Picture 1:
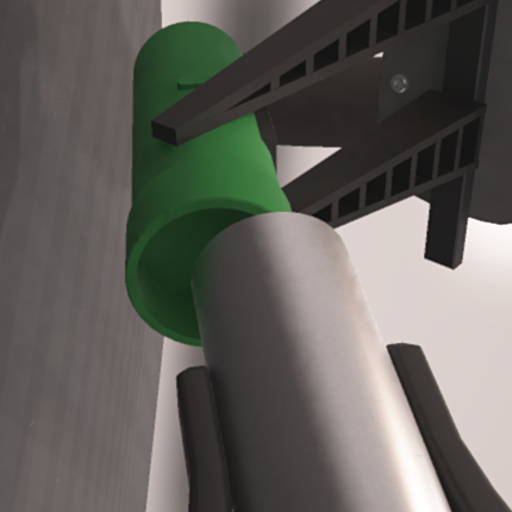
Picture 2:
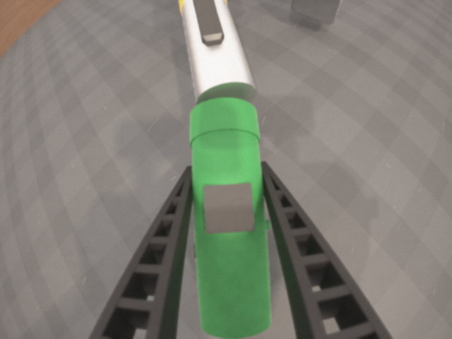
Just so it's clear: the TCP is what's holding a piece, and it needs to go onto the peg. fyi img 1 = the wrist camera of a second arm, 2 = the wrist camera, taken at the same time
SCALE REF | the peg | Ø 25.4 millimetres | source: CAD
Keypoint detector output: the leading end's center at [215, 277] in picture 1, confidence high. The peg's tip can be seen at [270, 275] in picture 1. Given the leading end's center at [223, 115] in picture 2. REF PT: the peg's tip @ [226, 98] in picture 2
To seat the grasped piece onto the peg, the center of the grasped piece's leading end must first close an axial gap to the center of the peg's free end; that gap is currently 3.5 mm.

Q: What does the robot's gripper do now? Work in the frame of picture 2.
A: Swing the piece's tail end 8° right and 5° farther from the camera, pivoting on its leading end. Move the piece 3.0 mm right and 8.1 mm closer to the camera. Then guide it straight on.
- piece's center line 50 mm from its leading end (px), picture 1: [198, 144]
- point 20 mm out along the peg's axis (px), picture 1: [248, 200]
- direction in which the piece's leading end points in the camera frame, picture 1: [0.05, 0.53, -0.85]
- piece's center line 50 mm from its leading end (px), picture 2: [230, 231]
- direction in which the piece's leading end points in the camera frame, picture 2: [-0.06, -0.96, 0.26]
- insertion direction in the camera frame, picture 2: [-0.20, -0.96, 0.20]
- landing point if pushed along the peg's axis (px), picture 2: [221, 108]
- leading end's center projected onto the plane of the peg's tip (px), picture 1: [218, 291]
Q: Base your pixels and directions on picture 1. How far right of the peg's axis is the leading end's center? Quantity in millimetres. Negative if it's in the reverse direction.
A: -8.6
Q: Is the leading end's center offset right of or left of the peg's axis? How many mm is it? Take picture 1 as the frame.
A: left, 8.6 mm
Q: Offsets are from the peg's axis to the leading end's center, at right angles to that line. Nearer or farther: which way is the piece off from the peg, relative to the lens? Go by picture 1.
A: Farther
